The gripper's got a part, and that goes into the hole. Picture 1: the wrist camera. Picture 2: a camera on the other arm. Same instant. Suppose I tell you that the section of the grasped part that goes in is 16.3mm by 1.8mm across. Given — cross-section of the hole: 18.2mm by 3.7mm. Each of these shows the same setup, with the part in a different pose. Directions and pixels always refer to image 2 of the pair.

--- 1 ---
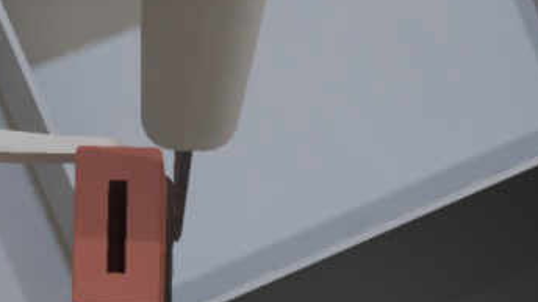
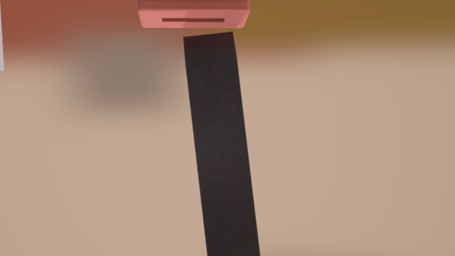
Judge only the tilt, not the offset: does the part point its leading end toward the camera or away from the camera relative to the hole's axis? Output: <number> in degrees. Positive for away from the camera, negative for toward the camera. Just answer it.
-2
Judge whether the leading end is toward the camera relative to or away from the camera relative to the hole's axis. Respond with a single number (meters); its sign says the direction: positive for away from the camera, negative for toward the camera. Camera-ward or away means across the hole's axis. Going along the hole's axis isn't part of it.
+0.0117
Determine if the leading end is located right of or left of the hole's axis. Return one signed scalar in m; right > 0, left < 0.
+0.0045

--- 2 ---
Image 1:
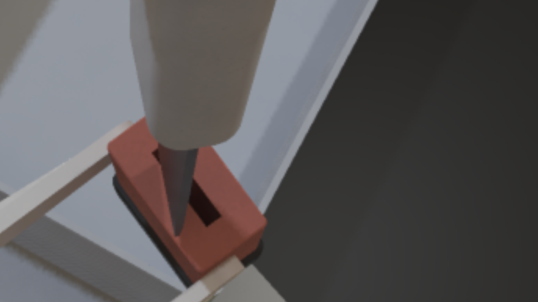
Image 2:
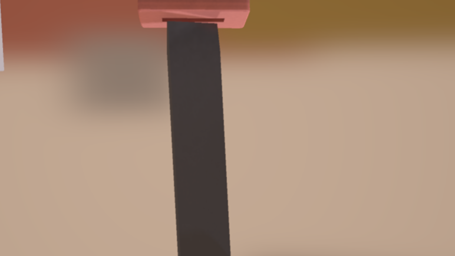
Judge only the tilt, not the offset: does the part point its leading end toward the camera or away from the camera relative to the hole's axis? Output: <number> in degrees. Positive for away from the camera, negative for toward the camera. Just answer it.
-6
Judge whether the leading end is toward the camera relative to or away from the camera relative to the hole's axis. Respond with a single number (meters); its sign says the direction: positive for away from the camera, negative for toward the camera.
-0.0044
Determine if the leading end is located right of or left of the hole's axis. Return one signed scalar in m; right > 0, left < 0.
-0.0002
